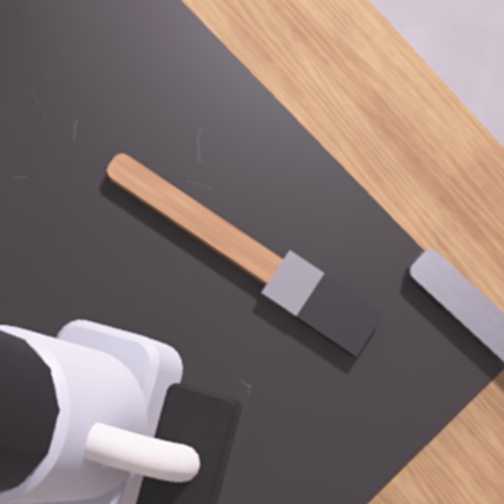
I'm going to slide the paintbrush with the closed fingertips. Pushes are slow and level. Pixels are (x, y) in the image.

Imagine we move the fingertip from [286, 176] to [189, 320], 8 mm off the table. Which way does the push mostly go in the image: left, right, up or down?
down

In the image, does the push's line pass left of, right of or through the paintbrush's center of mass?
Left of it

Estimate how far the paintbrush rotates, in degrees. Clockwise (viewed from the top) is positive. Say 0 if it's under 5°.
-41
